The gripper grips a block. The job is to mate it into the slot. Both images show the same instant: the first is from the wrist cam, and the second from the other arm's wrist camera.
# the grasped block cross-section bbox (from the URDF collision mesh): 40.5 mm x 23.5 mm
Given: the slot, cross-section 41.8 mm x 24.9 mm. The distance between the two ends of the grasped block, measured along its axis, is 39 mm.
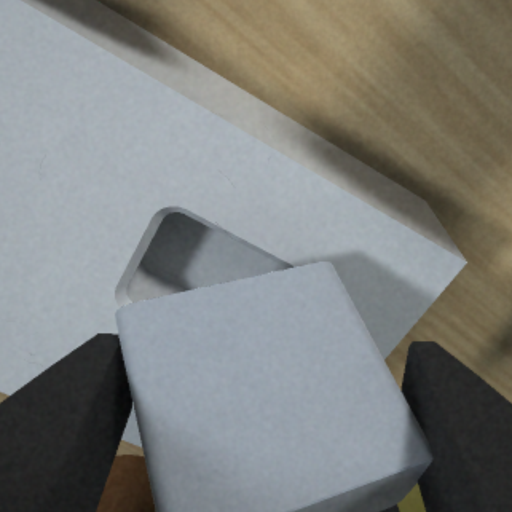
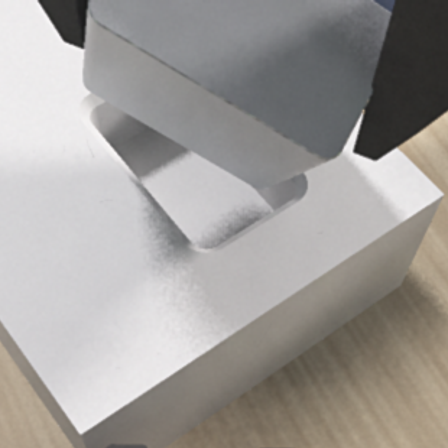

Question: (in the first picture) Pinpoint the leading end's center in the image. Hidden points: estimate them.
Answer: (228, 318)

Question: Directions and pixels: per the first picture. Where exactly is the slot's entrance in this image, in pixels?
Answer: (231, 301)

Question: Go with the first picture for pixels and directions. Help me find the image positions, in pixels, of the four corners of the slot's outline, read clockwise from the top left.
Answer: (167, 209), (342, 301), (284, 378), (119, 301)

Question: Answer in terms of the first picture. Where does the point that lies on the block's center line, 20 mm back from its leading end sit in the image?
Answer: (262, 410)

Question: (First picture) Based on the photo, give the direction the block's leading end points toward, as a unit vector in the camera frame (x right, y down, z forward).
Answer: [-0.35, -0.74, 0.57]

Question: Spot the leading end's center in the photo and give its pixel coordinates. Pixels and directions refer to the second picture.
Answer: (203, 86)

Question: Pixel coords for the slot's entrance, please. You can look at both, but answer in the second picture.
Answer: (191, 145)

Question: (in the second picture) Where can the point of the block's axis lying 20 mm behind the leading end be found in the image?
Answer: (224, 57)

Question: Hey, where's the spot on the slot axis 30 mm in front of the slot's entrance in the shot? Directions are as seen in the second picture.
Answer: (190, 28)

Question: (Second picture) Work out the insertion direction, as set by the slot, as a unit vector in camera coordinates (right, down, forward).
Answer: [-0.04, 0.42, 0.91]

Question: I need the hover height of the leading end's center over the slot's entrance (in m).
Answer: 0.0130

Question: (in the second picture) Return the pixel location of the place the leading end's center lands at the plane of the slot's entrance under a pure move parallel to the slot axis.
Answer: (203, 132)

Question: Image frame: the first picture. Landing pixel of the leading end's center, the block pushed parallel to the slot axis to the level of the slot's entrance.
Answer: (233, 284)

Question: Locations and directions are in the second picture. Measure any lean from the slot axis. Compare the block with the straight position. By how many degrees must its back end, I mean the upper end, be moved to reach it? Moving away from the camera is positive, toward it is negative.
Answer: +29.6°

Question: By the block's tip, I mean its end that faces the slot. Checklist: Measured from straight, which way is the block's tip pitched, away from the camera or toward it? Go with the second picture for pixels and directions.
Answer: The tip is pitched 29.6° away from the camera.

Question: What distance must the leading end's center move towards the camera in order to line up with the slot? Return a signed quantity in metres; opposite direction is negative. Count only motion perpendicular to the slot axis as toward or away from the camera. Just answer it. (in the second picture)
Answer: 0.0035

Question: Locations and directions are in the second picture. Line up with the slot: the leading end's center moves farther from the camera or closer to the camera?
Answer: closer

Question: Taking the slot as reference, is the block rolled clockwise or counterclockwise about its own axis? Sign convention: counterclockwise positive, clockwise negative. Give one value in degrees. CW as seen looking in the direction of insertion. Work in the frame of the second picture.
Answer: 28.7

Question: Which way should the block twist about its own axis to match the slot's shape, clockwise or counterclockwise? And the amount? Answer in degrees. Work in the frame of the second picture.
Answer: 28.7° clockwise

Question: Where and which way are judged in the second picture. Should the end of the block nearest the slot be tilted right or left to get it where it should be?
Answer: right

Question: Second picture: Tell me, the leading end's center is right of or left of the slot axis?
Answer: right

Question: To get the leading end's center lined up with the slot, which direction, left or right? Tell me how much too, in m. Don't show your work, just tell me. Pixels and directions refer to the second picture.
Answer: 0.0024 m left

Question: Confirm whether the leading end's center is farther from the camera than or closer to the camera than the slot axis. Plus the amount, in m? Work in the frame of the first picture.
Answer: 0.0042 m closer
